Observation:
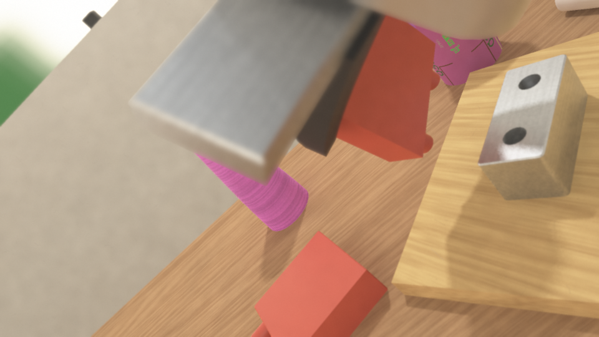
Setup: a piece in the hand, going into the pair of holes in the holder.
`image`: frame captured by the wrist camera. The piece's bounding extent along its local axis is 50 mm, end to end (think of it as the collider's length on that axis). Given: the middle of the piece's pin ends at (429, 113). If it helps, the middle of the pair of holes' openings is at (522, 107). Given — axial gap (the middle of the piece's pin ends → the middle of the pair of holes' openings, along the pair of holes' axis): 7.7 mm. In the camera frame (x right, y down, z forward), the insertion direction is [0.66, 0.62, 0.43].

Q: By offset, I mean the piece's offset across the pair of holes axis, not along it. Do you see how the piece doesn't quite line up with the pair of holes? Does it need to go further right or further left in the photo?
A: It needs to go further right.
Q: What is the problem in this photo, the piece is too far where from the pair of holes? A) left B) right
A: A
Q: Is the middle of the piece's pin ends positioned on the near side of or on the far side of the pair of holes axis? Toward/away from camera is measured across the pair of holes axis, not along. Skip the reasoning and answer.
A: far side
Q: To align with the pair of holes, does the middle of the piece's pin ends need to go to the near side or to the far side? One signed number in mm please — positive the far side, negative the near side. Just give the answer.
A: -14
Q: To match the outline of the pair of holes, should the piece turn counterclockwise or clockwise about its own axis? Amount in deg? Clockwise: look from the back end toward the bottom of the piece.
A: counterclockwise, 2°
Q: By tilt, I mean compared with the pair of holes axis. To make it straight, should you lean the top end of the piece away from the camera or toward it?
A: away
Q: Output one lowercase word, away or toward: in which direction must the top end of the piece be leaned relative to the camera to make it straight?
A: away
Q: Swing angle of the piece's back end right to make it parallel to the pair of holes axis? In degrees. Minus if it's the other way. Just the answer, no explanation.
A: 12
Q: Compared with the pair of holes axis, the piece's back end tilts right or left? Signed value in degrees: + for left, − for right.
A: 12
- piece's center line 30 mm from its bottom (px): (368, 76)
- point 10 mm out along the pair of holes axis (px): (506, 83)
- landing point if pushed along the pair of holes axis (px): (441, 128)
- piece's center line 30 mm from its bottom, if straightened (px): (377, 46)
